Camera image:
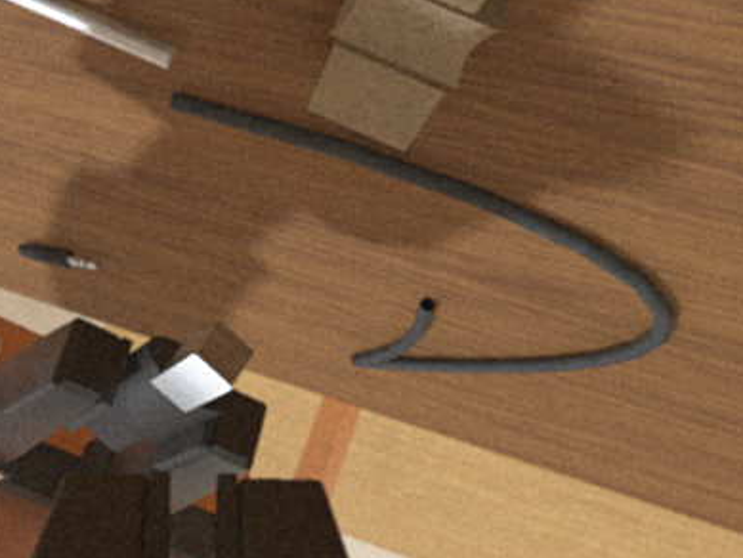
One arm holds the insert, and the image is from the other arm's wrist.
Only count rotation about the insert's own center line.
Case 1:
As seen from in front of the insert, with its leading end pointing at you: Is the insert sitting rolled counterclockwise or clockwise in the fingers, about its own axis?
clockwise

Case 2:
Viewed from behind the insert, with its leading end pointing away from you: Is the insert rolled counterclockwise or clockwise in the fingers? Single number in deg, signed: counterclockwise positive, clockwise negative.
17.9
